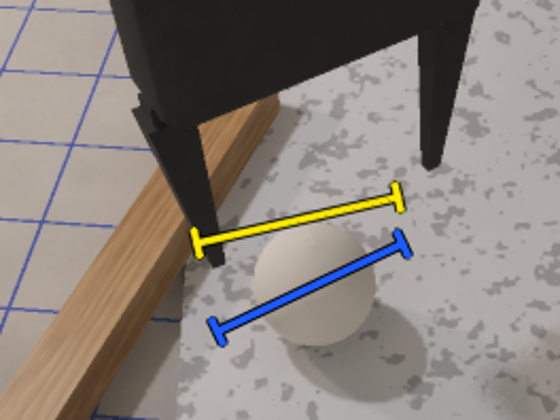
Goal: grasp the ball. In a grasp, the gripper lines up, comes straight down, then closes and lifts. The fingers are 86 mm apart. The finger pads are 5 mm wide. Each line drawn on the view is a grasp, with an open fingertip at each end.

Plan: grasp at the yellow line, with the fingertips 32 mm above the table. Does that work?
No
